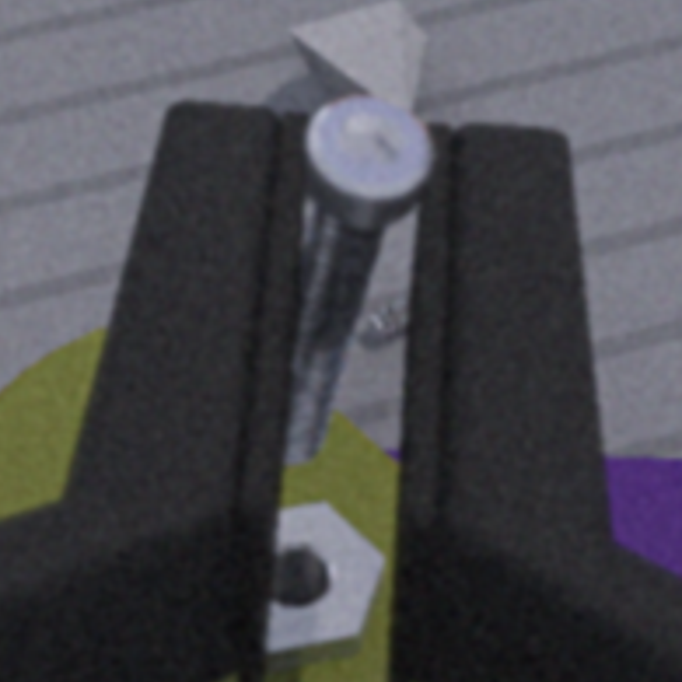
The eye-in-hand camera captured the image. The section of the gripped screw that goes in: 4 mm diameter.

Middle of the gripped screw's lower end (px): x=289, y=437
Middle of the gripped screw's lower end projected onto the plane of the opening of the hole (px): x=296, y=586
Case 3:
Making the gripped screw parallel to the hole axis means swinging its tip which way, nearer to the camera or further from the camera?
Nearer
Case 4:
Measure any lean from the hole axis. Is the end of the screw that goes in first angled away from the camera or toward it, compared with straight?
away
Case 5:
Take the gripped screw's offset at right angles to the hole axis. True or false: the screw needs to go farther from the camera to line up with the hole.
True
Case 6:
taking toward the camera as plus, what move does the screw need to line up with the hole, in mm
-0.9 mm
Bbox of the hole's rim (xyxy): [261, 545, 330, 604]
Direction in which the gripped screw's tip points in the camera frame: [-0.16, 0.64, 0.75]
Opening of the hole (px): x=296, y=575
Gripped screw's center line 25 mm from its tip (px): x=357, y=194
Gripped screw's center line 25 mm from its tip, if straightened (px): x=277, y=146
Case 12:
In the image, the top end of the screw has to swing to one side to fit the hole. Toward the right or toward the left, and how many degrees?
Toward the left, 9°
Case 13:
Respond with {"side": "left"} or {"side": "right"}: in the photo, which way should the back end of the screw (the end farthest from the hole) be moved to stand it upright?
{"side": "left"}
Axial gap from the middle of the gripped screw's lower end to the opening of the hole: 15.7 mm
